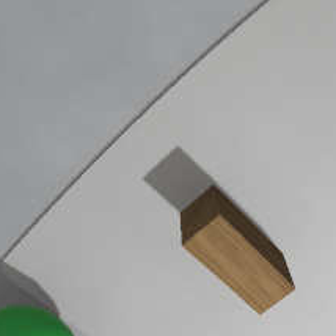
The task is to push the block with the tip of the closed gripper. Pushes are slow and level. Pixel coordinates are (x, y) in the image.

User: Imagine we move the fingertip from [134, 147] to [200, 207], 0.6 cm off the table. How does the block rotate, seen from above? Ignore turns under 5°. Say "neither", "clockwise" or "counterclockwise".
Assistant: neither
